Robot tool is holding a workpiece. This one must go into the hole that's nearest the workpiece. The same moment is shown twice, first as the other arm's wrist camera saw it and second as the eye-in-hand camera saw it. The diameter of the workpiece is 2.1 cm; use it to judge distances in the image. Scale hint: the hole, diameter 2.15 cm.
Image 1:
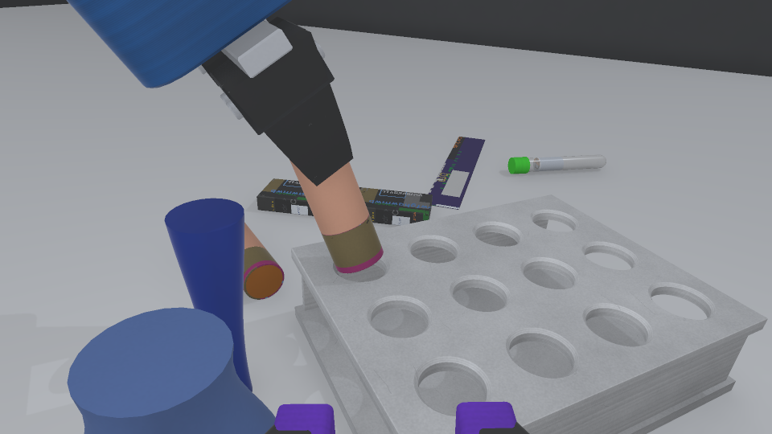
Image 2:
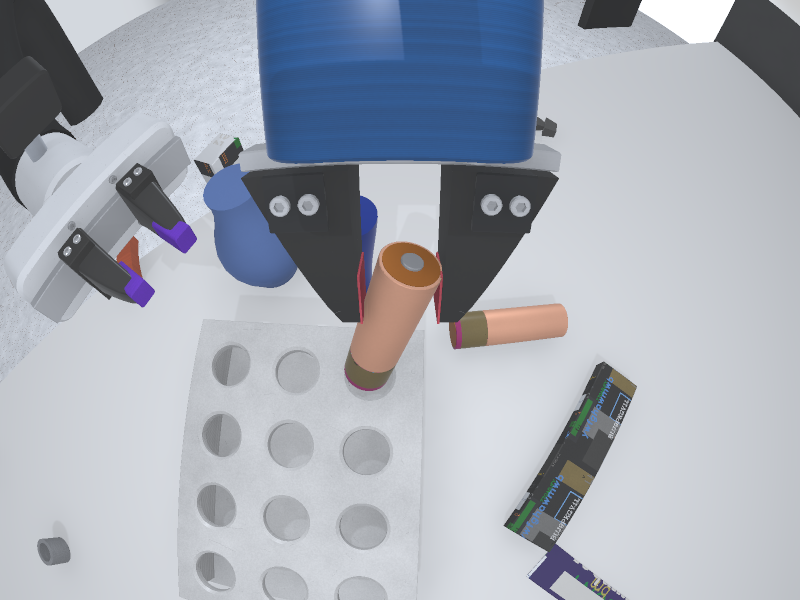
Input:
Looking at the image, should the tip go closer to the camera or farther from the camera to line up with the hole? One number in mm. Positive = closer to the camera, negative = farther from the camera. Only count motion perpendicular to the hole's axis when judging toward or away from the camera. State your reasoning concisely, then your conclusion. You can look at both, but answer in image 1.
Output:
Image 1: tip at (360, 260), hole at (361, 265)
Image 2: tip at (366, 370), hole at (370, 375)
Let g be the gap along the axis, d the offset away from image 1's camera, and s the offset to the right in image 1
s ≈ -0.6 mm
In image 1 it looks 2.2 mm out along the axis: 0.83 g + 0.56 d = 2.2
In image 2 it looks 2.4 mm out along the axis: 0.22 g - 0.66 d - 0.72 s = 2.4
Solving: g = 3.8 mm, d = -1.7 mm
Final answer: -1.7
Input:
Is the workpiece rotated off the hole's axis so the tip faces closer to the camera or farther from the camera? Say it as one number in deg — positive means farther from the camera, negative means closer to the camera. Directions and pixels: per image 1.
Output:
-7
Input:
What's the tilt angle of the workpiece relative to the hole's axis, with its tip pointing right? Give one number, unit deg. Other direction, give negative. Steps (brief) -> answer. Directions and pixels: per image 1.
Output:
Tip at (360, 260)
30 mm back along its center line: (334, 196)
If it were straight, that would be at (361, 195)
The difference has a component of 27.0 px left
At about 2.55 px/mm, that's 27.0 / 2.55 = 10.6 mm
Its tail end leans asin(10.6 / 30) = 21° that way, so its tip points right
Final answer: +21
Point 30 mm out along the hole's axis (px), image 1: (362, 202)
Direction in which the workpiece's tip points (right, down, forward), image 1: [0.32, 0.88, 0.36]
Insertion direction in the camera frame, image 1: [-0.04, 0.88, 0.47]
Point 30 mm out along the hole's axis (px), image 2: (365, 359)
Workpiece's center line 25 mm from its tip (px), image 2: (378, 341)
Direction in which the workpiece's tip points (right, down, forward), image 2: [-0.27, 0.62, 0.73]
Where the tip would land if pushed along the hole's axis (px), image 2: (367, 372)
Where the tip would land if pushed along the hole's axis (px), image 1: (360, 267)
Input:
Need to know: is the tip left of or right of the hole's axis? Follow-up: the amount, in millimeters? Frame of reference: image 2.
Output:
1.3 mm left
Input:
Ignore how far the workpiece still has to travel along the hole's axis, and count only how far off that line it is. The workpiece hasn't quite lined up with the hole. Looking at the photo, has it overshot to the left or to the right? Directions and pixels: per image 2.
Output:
It has overshot to the left.
